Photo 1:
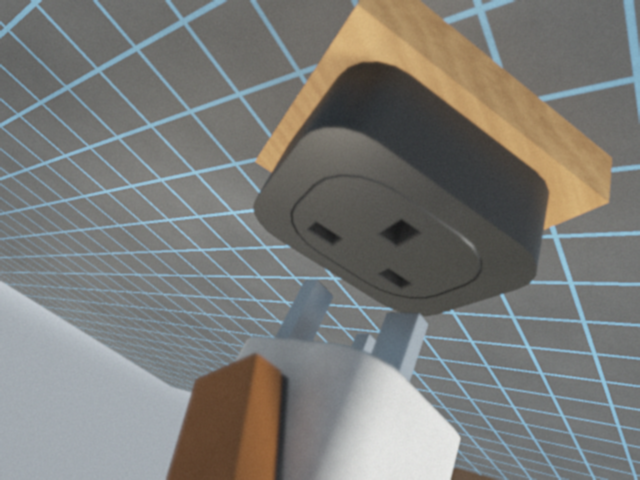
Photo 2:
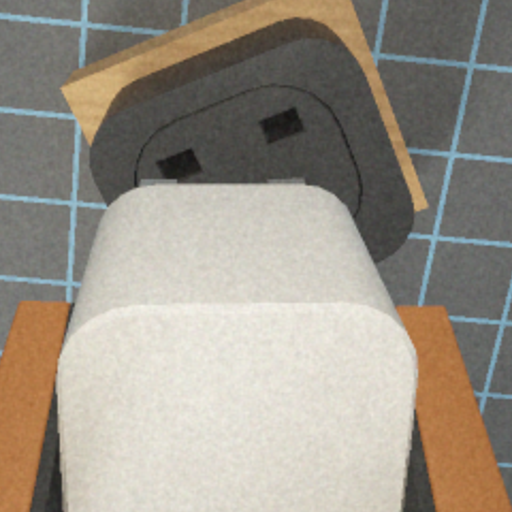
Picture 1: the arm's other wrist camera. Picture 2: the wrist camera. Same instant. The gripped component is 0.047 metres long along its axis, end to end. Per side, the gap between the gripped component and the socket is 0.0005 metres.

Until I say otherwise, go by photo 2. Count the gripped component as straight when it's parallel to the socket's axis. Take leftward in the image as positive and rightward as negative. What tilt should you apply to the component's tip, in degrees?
-2°

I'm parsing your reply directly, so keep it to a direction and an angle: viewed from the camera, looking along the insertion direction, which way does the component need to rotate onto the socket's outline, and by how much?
counterclockwise 24°

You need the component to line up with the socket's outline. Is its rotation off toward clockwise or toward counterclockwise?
It's off toward clockwise.

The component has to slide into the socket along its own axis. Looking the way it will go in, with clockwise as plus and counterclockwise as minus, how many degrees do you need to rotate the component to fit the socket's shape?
-24°

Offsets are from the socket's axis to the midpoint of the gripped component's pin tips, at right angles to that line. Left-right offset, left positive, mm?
6 mm

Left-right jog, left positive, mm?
-6 mm

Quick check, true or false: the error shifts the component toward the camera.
False
